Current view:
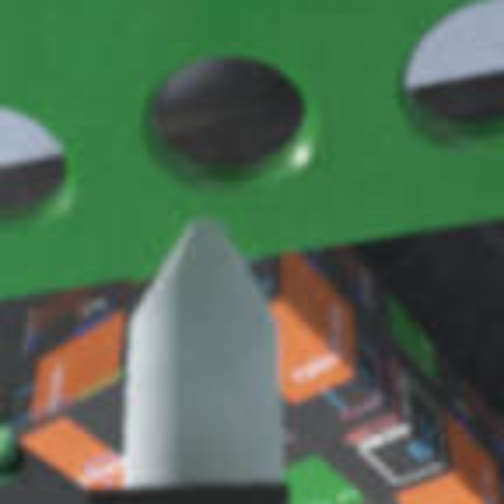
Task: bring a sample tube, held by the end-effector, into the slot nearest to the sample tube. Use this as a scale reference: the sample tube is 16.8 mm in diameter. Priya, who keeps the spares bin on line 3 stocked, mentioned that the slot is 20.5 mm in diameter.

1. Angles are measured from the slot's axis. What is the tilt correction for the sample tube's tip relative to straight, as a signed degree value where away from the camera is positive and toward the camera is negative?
+2°
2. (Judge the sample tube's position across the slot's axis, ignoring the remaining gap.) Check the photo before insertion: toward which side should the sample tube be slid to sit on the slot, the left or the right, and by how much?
The right, 2.9 mm
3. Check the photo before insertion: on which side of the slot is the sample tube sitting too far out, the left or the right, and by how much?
The left, 2.9 mm
